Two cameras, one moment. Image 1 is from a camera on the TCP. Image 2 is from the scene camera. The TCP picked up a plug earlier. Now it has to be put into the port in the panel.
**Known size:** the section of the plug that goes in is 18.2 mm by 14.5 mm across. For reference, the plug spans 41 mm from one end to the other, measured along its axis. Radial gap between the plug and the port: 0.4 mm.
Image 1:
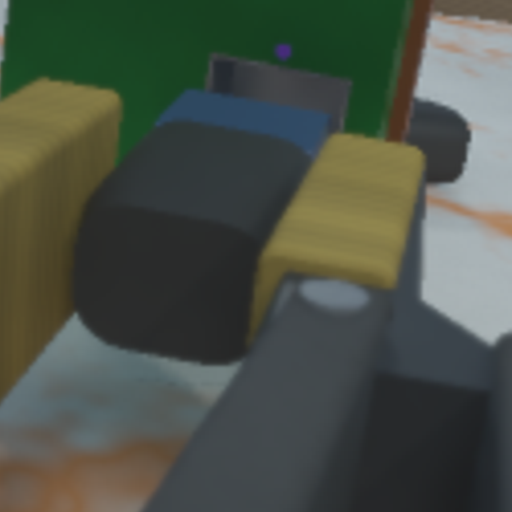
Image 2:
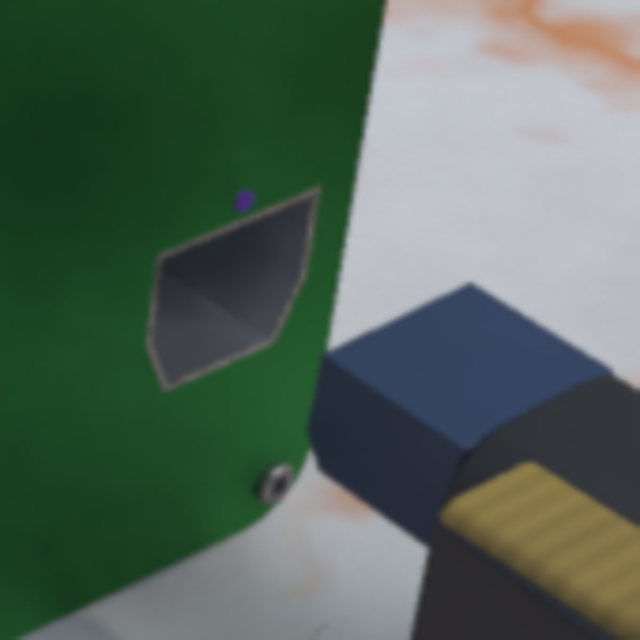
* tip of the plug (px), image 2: [380, 380]

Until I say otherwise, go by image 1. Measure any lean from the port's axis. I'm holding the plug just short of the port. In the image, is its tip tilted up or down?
Up

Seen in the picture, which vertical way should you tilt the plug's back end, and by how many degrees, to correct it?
Up, 3.0°
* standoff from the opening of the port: 18 mm
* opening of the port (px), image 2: [228, 294]

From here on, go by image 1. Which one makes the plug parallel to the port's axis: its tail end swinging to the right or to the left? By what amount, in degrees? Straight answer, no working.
0.2° left
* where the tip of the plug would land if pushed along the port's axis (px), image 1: [277, 122]
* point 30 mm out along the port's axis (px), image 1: [224, 181]
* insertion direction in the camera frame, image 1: [-0.02, -0.34, 0.94]
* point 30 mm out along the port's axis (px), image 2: [477, 450]
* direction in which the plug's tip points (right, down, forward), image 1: [-0.03, -0.38, 0.92]
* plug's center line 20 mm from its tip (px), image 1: [217, 210]
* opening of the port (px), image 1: [271, 122]
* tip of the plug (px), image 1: [251, 155]

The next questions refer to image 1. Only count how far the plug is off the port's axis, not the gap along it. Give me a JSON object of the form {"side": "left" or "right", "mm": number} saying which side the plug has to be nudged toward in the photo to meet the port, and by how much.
{"side": "left", "mm": 1}

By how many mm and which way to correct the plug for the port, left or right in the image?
1 mm left
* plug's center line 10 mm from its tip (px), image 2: [468, 439]
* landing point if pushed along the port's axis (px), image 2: [235, 290]
